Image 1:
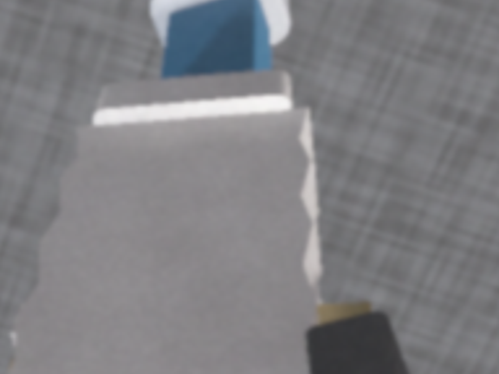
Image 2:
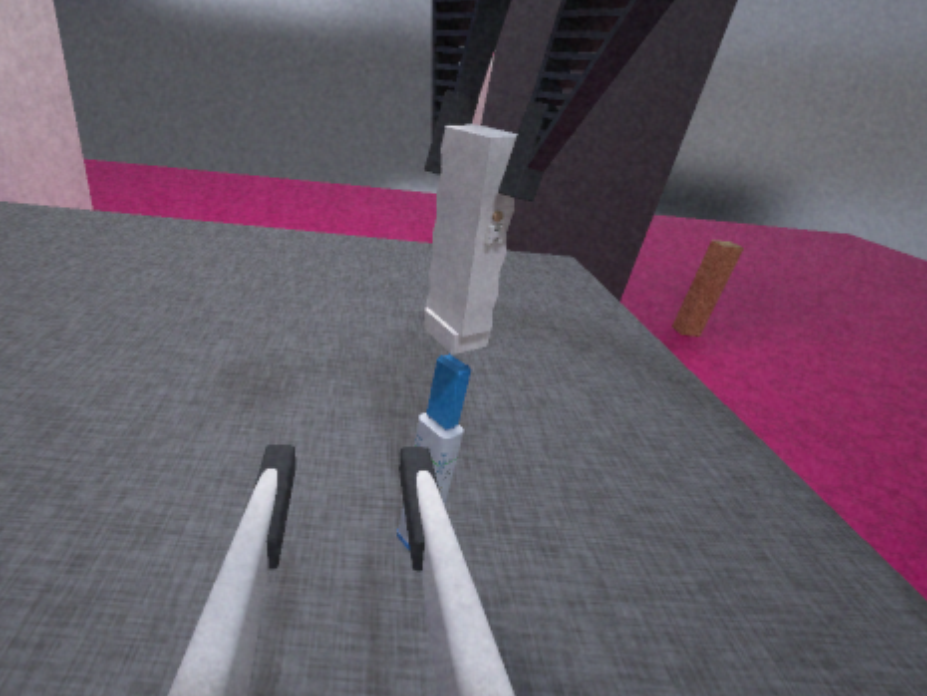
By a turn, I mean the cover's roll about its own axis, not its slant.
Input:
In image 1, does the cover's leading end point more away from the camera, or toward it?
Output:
Away

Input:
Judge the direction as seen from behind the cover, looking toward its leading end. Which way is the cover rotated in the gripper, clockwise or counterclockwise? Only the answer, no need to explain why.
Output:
Clockwise

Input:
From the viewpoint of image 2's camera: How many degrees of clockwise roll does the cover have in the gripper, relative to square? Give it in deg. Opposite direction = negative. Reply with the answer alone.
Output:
12
